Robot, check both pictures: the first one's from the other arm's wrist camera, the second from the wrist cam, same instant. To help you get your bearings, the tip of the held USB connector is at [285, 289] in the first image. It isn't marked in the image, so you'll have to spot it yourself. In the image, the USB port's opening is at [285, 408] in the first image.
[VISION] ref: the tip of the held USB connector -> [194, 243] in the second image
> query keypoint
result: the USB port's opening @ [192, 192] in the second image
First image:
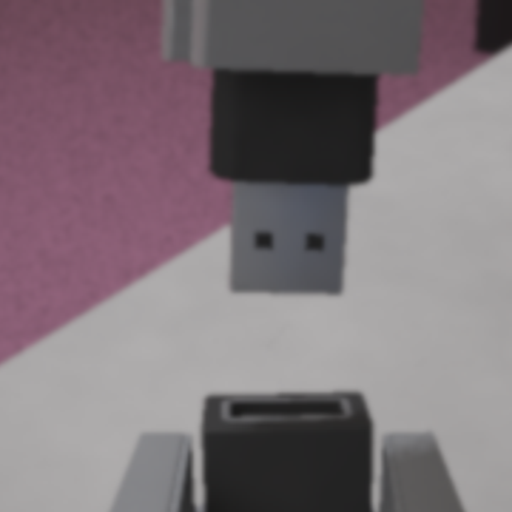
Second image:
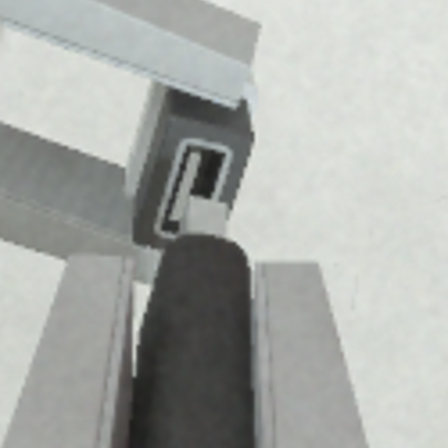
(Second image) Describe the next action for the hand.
Tilt the held USB connector's tail end 2° right and 2° closer to the camera, pivoting on its tip. Then slide it straight in.
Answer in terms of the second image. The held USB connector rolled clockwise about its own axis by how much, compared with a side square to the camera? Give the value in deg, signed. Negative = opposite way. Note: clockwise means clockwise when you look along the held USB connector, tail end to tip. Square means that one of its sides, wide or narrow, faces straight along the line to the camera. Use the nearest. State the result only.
+13
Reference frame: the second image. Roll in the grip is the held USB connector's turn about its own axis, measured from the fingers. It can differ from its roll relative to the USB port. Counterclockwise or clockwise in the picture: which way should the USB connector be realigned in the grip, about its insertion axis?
counterclockwise
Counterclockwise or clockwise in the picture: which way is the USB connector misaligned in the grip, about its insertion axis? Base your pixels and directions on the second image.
clockwise
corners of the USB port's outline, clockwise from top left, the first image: [229, 401], [340, 399], [345, 415], [228, 418]
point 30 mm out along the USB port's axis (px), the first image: [283, 137]
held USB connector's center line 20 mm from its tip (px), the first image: [294, 101]
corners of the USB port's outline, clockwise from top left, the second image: [186, 142], [226, 152], [198, 239], [159, 230]
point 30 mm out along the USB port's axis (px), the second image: [198, 317]
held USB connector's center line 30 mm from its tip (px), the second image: [188, 405]
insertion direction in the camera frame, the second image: [0.01, -0.22, 0.97]
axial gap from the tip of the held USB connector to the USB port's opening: 13.8 mm
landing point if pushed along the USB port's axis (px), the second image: [192, 192]
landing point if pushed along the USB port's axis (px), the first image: [286, 409]
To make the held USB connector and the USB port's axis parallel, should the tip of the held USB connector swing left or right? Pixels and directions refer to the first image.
right
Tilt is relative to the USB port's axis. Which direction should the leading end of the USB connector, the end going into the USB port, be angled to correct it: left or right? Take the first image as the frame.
right
